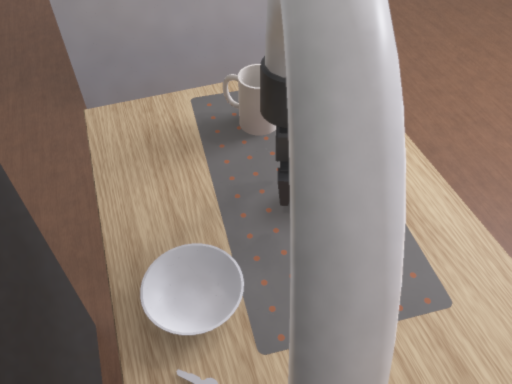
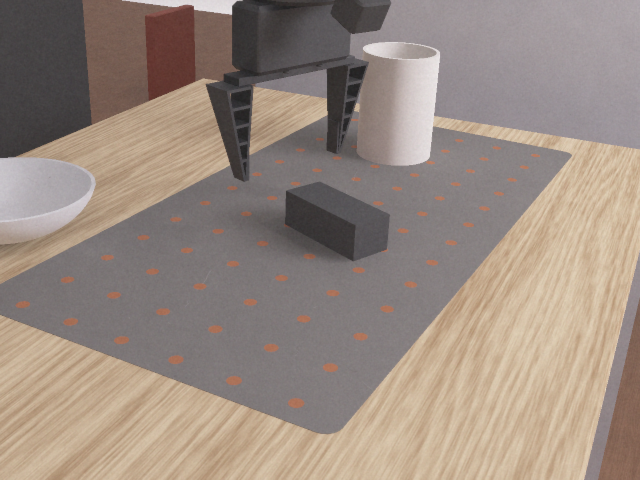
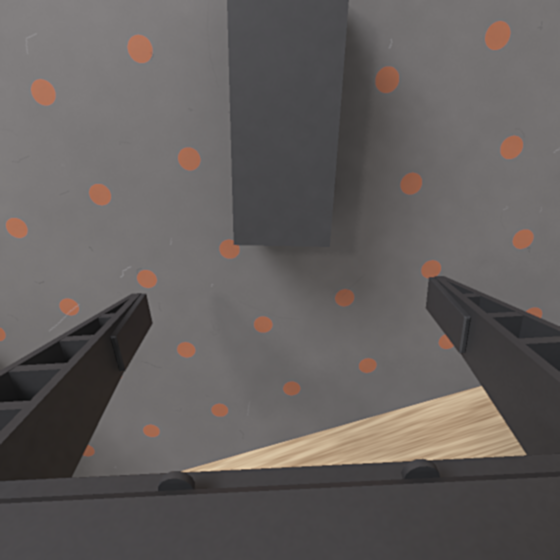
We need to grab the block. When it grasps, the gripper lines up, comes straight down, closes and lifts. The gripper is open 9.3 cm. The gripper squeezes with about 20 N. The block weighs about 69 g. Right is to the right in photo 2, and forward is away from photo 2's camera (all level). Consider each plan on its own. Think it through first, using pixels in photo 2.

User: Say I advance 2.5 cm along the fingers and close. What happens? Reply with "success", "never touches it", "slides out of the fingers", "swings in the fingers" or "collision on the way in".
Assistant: Open fingertips: (244, 208) and (329, 180)
Their height above the table: 1.7 cm
Way in: clear.
Between the pads: nothing. They close 0.8 cm to the side of it.
Answer: never touches it

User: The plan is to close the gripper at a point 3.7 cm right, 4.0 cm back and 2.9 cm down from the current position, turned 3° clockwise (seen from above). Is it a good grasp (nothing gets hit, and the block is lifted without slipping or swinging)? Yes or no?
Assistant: Open fingertips: (288, 236) and (379, 207)
Their height above the table: 1.3 cm
Way in: clear.
The fingers overlap it by 1.6 cm from their tips.
Width at the pads: 3.3 cm
Once gripped, the pads press on it head-on.
Weight: about 69 g
Center of mass: (335, 219), 0.1 cm horizontally from the middle of where it's gripped
The pads can hold that.
Answer: Yes

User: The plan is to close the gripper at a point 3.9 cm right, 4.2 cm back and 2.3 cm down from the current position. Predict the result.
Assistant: Open fingertips: (293, 232) and (379, 200)
Their height above the table: 1.9 cm
Way in: clear.
The fingers overlap it by 1.0 cm from their tips.
Width at the pads: 3.4 cm
Once gripped, the pads press on it about 5° from head-on.
Weight: about 69 g
Center of mass: (335, 219), 0.3 cm horizontally from the middle of where it's gripped
The pads can hold that.
Answer: It's held firmly, and lifts cleanly.

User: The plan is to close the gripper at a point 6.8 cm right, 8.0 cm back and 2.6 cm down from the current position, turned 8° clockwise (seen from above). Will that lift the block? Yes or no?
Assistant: Open fingertips: (329, 257) and (428, 227)
Their height above the table: 1.6 cm
Way in: clear.
Between the pads: nothing. They close 0.5 cm to the side of it.
Answer: No
